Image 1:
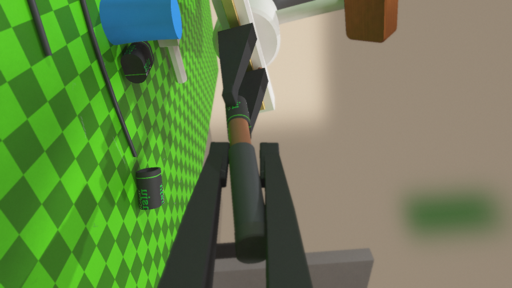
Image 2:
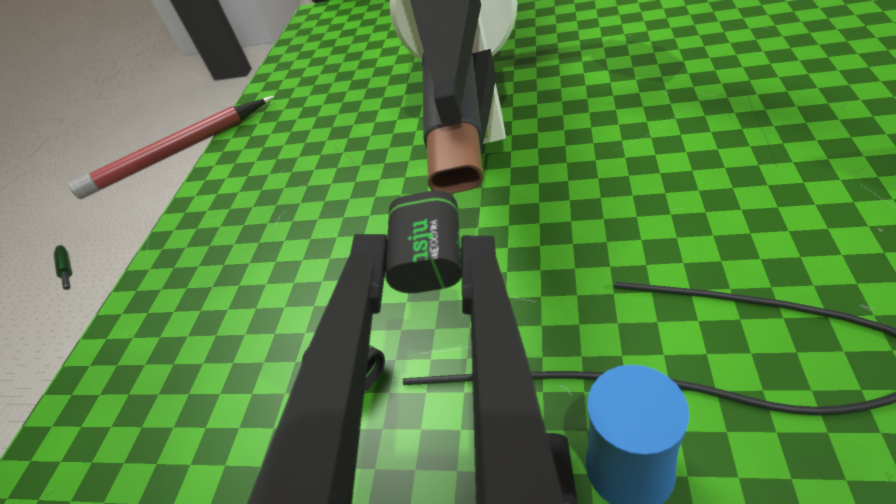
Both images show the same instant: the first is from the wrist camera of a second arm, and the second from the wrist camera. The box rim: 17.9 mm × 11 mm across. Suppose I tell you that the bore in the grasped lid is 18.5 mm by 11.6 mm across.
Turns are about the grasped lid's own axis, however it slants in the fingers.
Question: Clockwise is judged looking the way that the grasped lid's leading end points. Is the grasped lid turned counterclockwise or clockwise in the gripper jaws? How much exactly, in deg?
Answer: 14 degrees counterclockwise
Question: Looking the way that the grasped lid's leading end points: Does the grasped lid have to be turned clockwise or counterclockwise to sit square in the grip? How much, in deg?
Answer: 14 degrees clockwise
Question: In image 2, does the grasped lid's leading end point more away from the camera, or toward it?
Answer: Away
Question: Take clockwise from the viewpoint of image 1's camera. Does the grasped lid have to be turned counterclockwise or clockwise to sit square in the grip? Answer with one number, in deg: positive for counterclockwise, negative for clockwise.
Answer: 14
